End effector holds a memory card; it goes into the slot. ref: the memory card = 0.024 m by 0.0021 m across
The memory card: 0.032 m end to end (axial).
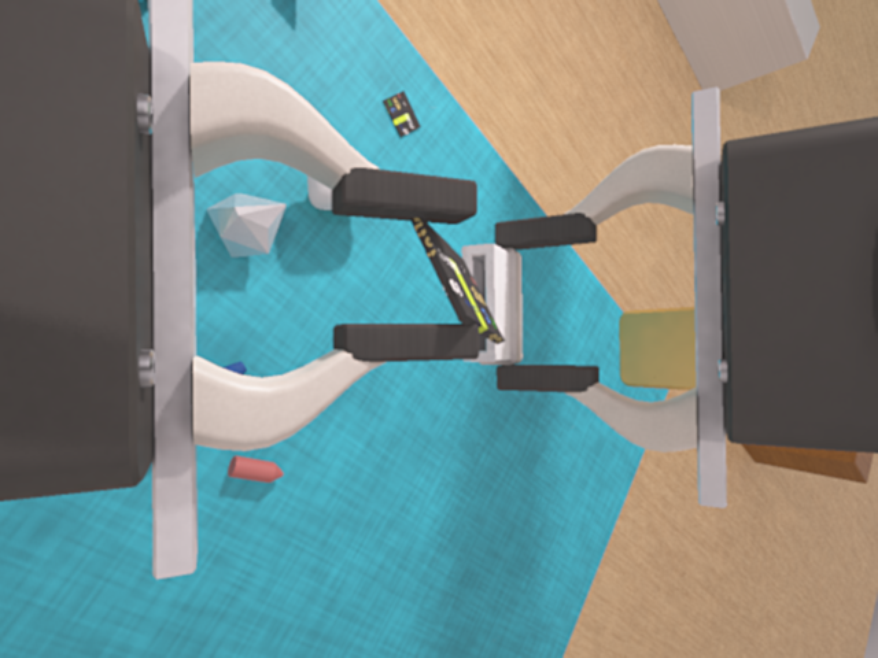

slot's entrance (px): (478, 303)
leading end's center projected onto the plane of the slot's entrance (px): (489, 303)
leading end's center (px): (480, 301)
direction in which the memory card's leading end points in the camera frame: [0.34, 0.16, 0.93]

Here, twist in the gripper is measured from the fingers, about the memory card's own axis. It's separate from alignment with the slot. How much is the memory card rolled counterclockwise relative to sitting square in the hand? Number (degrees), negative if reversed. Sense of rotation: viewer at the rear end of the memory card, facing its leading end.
28

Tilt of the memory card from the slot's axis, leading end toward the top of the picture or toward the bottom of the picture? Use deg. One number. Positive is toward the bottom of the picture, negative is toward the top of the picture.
9

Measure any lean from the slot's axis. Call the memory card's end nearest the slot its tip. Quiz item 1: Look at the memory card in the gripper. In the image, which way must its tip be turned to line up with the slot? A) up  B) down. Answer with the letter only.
A

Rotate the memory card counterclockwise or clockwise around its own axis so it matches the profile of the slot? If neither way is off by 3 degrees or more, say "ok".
clockwise

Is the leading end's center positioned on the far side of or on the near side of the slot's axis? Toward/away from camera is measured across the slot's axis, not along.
near side
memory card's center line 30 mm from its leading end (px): (440, 267)
